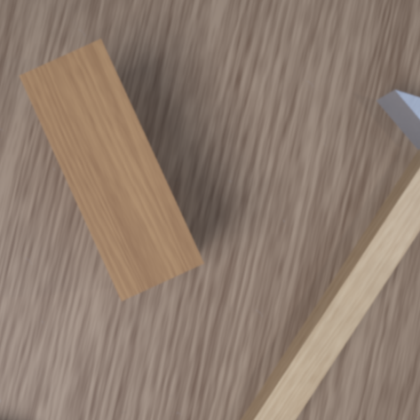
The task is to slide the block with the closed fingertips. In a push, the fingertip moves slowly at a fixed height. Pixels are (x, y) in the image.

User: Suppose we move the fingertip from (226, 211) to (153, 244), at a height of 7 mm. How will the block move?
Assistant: It slides, and turns clockwise by about 35° (seen from above).
